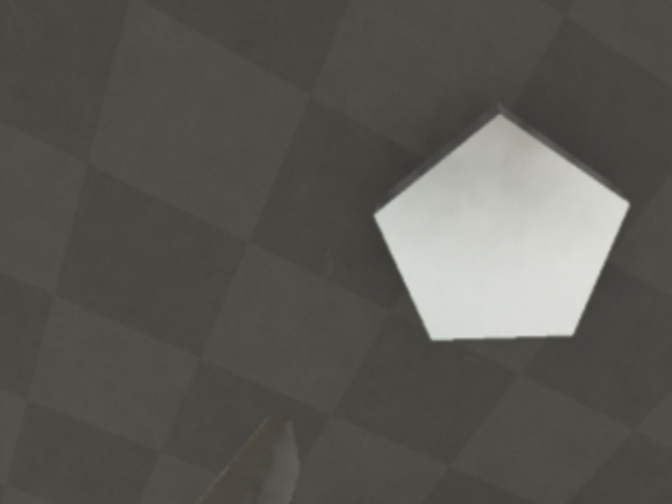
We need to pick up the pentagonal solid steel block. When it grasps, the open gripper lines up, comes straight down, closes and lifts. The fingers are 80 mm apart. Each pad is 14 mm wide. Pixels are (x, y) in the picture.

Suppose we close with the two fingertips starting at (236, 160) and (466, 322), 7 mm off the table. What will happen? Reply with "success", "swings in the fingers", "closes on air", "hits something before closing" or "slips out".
hits something before closing
